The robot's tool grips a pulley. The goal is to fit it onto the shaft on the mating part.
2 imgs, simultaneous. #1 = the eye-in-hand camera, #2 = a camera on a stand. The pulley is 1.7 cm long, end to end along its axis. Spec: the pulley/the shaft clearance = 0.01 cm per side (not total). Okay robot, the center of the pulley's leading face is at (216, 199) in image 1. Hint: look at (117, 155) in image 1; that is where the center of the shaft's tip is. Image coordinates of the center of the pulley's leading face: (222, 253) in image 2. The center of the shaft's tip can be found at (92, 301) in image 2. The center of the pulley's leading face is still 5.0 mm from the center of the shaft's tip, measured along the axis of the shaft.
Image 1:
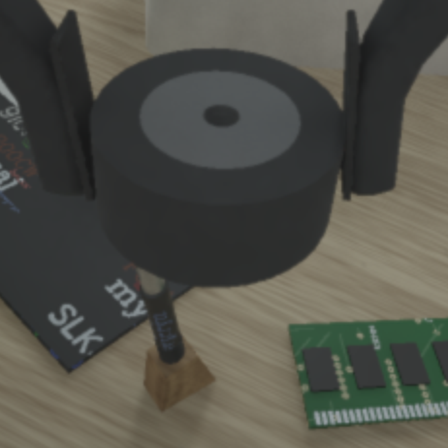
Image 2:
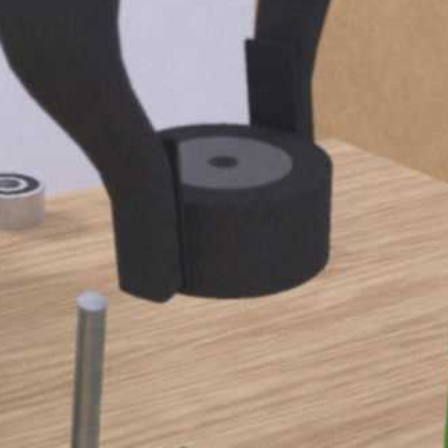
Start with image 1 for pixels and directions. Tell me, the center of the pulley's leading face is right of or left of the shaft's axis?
Right

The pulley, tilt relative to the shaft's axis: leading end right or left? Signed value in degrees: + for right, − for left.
-8

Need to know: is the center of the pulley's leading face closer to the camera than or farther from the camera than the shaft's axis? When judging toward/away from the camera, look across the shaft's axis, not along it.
Closer

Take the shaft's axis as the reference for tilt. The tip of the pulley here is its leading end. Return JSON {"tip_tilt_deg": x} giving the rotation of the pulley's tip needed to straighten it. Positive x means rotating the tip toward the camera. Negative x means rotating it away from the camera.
{"tip_tilt_deg": -6}
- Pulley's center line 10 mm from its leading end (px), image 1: (219, 152)
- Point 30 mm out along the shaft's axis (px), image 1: (80, 22)
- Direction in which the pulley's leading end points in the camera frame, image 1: [-0.11, 0.78, 0.62]
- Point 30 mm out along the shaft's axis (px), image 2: (101, 151)
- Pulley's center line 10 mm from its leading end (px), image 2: (222, 200)
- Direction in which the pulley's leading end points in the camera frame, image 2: [0.01, 0.95, 0.32]
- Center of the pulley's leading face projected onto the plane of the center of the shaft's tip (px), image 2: (219, 277)
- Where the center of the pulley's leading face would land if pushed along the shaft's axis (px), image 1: (218, 218)

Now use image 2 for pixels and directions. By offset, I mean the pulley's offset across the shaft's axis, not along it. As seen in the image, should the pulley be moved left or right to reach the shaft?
Left

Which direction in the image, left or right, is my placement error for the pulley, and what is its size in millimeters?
Right, 21.6 mm
